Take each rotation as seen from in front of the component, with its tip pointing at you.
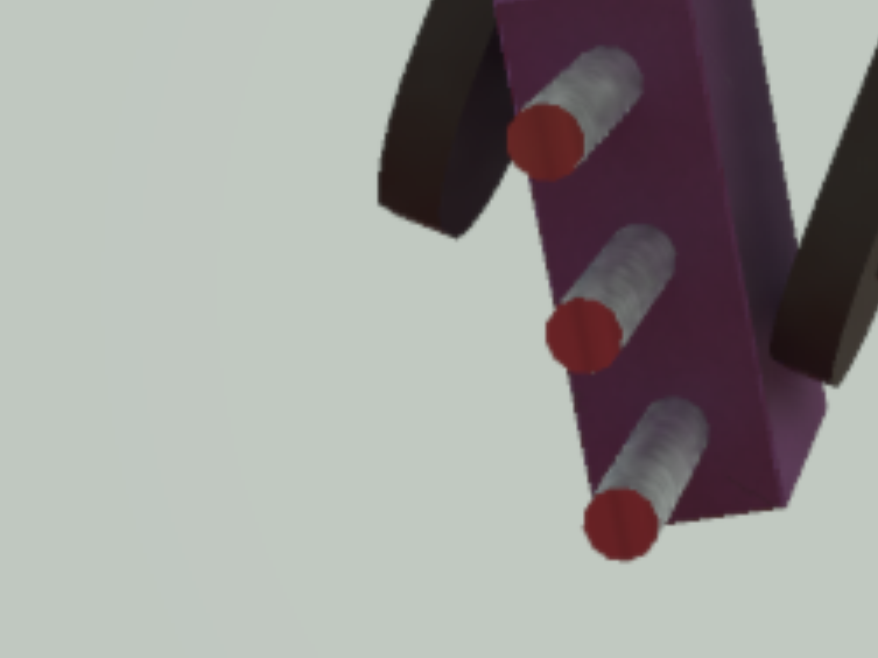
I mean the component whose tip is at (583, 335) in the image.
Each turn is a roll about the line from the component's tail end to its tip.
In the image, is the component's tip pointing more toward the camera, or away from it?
toward
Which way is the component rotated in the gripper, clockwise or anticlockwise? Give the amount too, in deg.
29 degrees anticlockwise
